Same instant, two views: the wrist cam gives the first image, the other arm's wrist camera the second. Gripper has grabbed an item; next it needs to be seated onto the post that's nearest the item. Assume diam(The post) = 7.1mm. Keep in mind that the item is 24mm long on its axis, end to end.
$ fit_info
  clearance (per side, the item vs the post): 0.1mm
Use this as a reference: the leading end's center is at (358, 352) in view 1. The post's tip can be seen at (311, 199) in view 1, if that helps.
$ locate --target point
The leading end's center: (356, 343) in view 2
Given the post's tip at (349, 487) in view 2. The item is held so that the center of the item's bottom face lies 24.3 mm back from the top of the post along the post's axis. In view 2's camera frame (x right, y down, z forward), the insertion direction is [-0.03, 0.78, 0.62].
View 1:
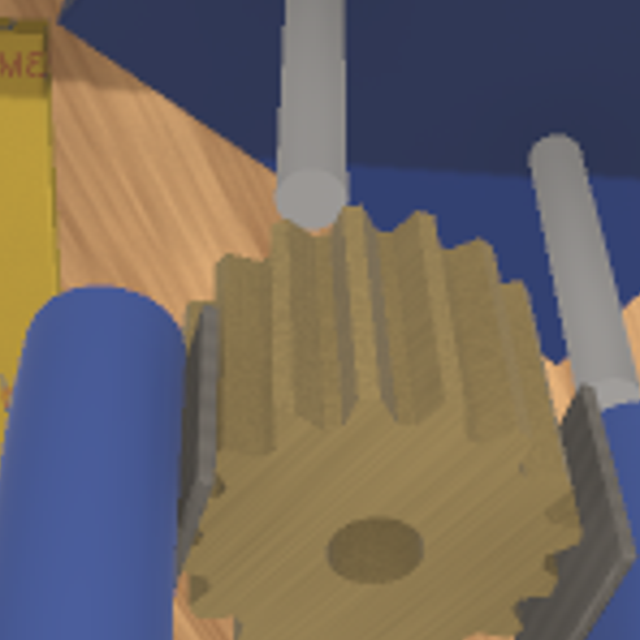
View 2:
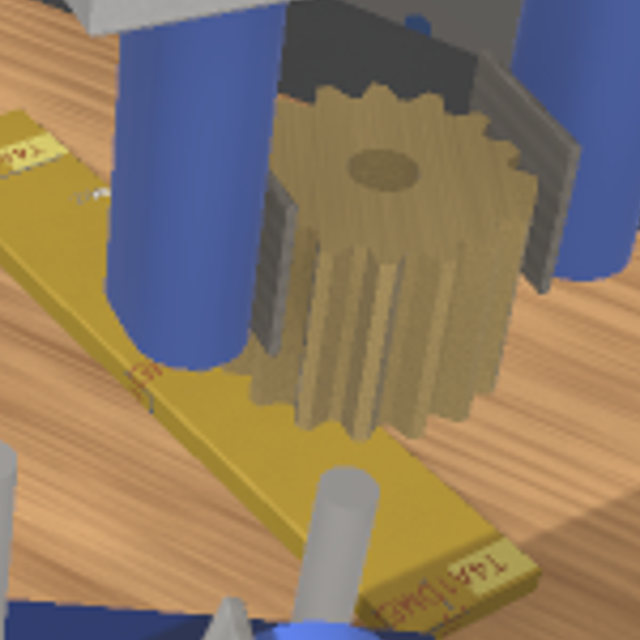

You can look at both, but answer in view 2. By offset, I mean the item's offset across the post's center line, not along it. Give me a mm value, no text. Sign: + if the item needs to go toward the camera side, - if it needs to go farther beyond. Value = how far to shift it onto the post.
-3.4
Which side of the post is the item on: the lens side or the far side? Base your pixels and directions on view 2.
the lens side
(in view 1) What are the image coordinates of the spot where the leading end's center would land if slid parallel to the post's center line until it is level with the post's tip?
(354, 198)
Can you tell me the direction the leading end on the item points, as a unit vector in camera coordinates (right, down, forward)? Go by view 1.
[-0.06, -0.53, 0.85]
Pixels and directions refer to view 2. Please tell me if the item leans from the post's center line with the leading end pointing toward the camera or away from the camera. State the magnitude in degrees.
away, 1 degree
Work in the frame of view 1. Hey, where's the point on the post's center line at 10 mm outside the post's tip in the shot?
(310, 258)
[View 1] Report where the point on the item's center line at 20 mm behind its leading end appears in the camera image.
(372, 518)
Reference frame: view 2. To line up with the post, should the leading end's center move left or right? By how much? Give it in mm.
right, 2.5 mm
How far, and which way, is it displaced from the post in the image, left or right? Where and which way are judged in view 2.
2.5 mm left
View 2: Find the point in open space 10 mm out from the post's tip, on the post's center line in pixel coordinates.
(362, 424)
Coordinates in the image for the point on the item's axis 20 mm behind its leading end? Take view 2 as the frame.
(379, 197)
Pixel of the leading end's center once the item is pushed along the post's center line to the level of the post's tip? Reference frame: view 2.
(323, 502)
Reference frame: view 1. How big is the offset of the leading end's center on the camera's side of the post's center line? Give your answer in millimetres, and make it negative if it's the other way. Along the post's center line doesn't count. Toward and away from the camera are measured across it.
+0.1
